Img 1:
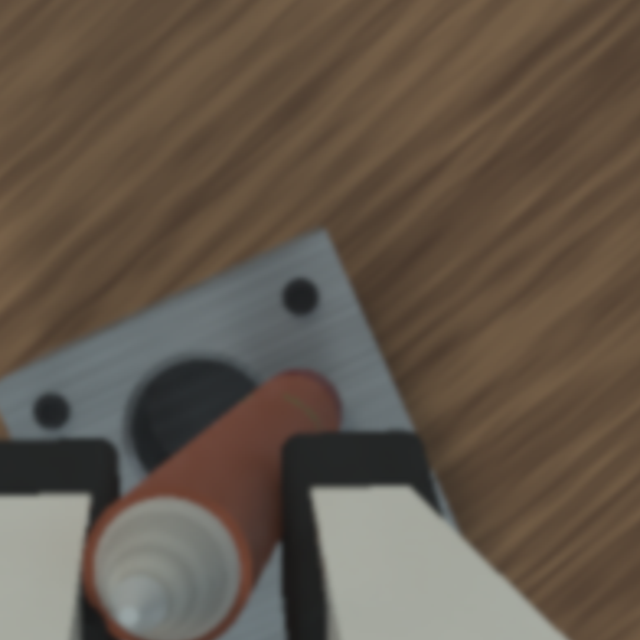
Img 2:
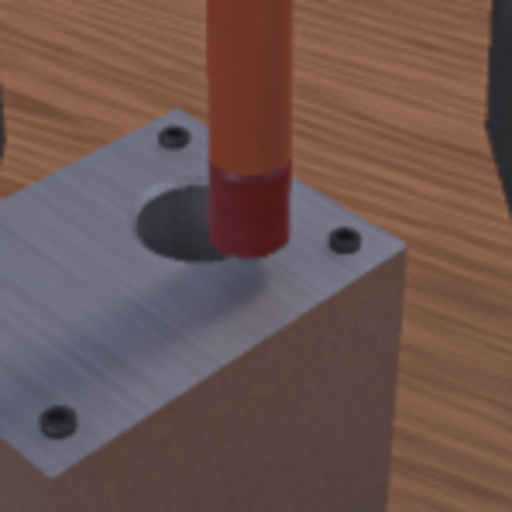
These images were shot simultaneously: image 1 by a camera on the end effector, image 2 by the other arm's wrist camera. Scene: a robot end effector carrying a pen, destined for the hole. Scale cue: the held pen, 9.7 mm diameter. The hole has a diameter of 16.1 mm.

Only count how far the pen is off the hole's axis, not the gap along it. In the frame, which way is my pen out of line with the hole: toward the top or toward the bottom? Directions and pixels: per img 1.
top

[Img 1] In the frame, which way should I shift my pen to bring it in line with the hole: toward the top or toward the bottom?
bottom

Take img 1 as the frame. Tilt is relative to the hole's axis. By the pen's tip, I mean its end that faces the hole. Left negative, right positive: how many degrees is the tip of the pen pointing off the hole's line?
4°

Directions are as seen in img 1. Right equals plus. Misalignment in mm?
11.0 mm

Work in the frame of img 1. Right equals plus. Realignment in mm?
-11.0 mm

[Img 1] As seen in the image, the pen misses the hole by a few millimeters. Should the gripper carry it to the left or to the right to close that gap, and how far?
To the left, 11.0 mm
